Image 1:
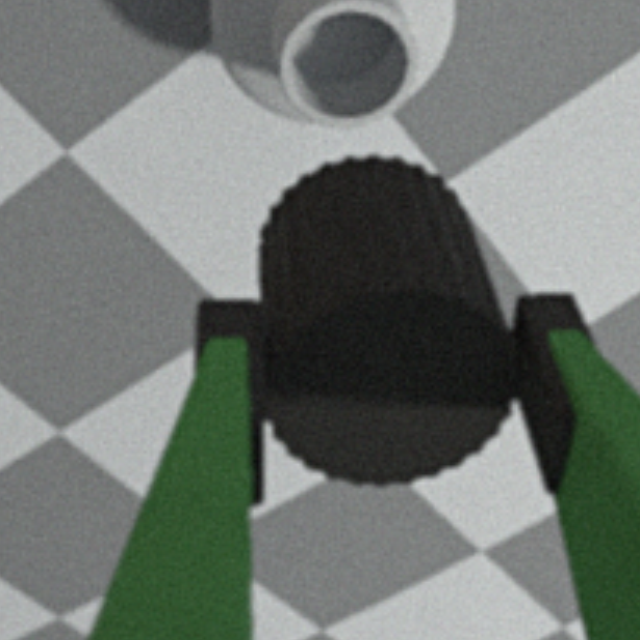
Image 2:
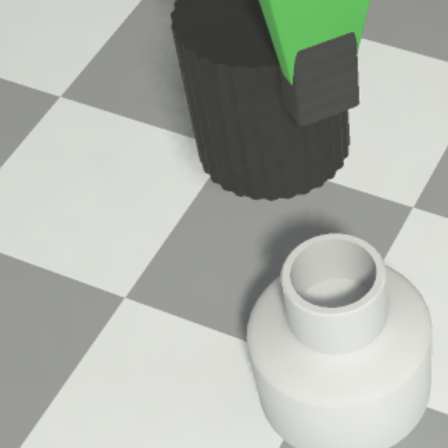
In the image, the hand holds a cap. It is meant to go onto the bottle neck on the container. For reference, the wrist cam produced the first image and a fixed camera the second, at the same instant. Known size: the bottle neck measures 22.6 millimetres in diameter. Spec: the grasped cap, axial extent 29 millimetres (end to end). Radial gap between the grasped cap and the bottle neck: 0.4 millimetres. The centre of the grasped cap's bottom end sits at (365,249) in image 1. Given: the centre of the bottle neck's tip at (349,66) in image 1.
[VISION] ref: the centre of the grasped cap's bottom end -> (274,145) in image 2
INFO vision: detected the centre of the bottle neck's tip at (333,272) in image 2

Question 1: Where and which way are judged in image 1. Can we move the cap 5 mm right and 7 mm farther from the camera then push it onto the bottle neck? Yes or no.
No. That move goes the wrong way. Move the cap 5 mm right and 7 mm closer to the camera. Then slide it straight on.
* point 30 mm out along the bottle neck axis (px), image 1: (379,159)
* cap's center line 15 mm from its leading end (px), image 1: (379,319)
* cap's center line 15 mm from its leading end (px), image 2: (265,80)
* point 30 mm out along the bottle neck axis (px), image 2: (323,174)
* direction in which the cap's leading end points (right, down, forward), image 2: [0.03, 0.57, 0.82]
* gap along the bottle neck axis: 39 mm
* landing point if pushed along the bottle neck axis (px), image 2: (294,278)
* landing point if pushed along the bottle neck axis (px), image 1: (331,111)

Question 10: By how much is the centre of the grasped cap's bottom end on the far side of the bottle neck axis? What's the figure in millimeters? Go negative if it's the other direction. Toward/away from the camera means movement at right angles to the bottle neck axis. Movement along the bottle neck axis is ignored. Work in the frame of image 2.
0
